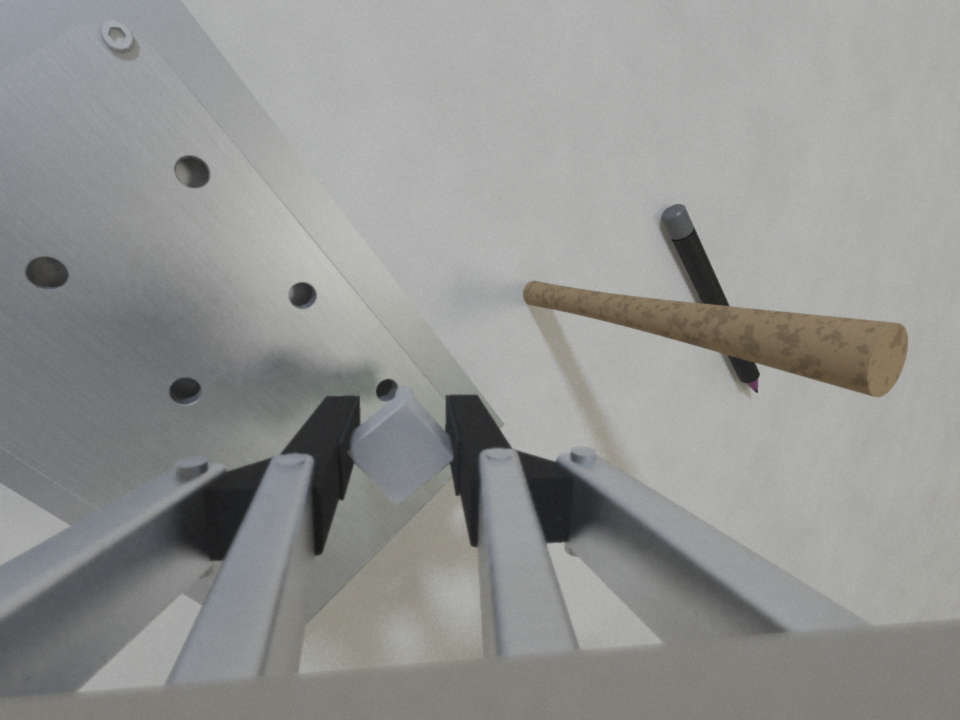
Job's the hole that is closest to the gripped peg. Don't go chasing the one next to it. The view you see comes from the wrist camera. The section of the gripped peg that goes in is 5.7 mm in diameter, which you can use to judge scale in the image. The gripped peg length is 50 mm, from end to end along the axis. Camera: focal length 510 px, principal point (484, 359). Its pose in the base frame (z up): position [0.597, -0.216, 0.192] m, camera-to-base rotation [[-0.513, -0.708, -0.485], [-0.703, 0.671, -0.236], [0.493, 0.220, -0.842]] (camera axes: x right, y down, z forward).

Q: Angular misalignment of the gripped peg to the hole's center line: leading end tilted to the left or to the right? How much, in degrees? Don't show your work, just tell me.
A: 22 degrees right

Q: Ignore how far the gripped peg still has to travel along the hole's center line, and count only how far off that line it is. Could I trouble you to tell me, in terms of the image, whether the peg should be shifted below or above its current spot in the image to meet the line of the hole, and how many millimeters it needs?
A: Below, 3.5 mm

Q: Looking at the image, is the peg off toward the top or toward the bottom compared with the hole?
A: It's off toward the top of the image.

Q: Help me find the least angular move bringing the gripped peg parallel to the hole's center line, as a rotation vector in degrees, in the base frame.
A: [16, -15, 0]

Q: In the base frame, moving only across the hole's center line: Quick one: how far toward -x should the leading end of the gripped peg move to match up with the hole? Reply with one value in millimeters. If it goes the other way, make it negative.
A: +2.9

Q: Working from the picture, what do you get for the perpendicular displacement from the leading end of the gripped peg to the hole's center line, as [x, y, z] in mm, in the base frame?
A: [-2.9, 2.0, 0.0]

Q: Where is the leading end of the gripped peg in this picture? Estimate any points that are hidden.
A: (404, 394)

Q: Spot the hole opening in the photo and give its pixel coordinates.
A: (387, 390)

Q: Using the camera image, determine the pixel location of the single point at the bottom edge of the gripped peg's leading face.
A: (404, 401)

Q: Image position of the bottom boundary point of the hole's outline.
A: (387, 401)

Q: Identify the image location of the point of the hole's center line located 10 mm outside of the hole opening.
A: (397, 398)

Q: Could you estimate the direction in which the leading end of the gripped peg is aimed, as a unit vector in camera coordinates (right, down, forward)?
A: [-0.14, -0.20, 0.97]

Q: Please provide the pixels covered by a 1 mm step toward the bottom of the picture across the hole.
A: 2.8

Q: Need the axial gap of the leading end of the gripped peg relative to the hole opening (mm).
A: 16.7

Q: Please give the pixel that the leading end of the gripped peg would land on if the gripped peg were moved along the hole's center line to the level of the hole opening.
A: (386, 380)

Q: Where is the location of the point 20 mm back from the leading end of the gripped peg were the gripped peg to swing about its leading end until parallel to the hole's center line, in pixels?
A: (430, 414)
